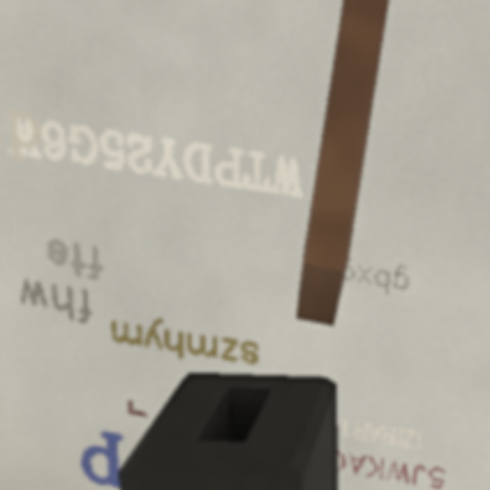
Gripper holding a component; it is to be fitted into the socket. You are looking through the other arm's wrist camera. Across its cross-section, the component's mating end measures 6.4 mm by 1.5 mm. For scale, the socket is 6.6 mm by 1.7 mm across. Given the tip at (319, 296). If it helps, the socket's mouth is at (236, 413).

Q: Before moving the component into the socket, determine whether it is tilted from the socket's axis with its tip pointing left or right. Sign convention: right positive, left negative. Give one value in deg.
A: -11

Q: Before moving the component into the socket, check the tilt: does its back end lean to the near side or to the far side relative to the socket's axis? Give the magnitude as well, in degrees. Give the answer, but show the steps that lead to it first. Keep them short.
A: If it were straight, the component would be seen about 77° from end-on
It's seen about 108° from end-on
Its back end leans 108 - 77 = 31° to the far side, so its tip points to the near side
Answer: 31° to the far side

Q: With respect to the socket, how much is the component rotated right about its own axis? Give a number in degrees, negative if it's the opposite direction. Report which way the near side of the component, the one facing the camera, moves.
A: 8

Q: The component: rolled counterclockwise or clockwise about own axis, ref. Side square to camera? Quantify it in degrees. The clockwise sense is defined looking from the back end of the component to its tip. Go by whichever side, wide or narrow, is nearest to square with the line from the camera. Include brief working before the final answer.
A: Across its tip, its midline runs from (298, 292) to (340, 301)
Square to the camera, that would run from (298, 292) to (340, 301)
So it's rolled about 0°
Answer: 0°

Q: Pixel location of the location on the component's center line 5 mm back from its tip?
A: (341, 154)

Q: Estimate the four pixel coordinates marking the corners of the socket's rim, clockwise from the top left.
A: (228, 386), (272, 388), (245, 442), (196, 440)

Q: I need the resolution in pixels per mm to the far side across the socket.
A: 8.2

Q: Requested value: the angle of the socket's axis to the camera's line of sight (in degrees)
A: 73

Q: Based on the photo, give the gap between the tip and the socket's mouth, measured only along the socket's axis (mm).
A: 4.4

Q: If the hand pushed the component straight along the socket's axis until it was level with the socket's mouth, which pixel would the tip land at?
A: (321, 419)

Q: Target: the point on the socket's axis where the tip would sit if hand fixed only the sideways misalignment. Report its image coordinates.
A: (230, 291)

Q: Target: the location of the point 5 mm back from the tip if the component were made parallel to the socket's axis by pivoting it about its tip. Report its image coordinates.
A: (316, 140)
